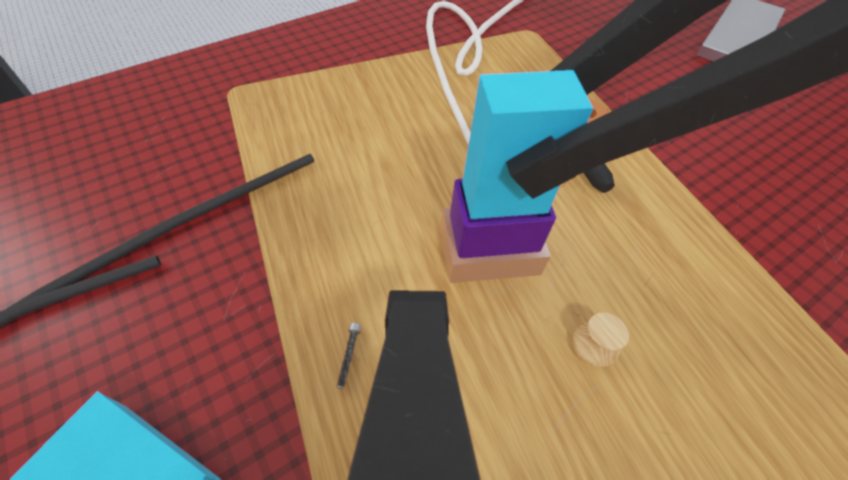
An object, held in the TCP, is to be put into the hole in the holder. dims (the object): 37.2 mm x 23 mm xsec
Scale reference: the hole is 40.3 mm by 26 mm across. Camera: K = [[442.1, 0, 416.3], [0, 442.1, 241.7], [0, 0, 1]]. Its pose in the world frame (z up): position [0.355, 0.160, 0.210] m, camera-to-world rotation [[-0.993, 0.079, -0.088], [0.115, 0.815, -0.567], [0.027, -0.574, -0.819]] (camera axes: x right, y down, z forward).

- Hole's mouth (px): [504, 198]
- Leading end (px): [504, 197]
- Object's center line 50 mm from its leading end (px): [528, 113]
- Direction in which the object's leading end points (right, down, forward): [-0.03, 0.57, 0.82]
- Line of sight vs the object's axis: 42°
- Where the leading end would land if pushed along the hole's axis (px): [503, 200]
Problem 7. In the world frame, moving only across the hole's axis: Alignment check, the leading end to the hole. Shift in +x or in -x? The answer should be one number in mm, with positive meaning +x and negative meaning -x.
-0.7
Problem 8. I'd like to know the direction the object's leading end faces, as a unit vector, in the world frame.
[0.00, 0.00, -1.00]
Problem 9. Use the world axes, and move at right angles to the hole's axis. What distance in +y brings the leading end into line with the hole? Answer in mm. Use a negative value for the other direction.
-1.1
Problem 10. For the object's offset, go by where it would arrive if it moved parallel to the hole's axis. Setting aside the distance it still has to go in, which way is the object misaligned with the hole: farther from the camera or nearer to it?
Nearer
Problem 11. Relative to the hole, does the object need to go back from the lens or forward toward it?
Back from the lens, 1.3 mm.
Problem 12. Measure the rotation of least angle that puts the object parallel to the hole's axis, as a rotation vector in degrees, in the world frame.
[0, 0, 0]
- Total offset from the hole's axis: 1.3 mm
